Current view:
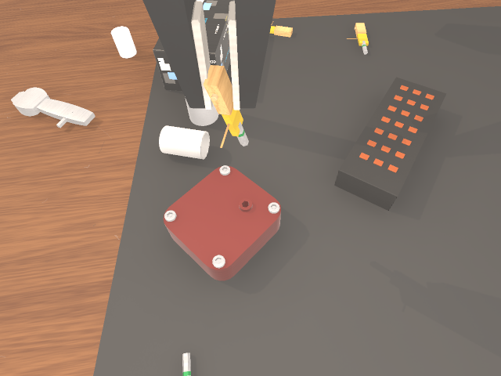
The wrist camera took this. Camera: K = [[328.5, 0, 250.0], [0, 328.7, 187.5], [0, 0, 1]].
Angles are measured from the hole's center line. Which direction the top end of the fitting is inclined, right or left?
It is inclined to the left.
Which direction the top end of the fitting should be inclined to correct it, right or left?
It should be inclined to the right.
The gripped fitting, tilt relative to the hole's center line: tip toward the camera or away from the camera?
away
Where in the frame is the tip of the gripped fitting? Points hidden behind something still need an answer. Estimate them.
(244, 142)
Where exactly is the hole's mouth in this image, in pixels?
(245, 204)
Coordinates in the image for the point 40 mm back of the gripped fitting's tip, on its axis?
(215, 78)
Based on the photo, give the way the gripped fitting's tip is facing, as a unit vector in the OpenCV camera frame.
[0.21, 0.37, 0.90]
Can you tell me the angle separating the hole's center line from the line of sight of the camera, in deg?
31.1°
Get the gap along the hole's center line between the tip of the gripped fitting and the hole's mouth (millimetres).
50 mm
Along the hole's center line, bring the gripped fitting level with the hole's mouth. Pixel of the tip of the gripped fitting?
(249, 203)
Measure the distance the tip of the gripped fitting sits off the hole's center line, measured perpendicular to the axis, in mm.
2 mm
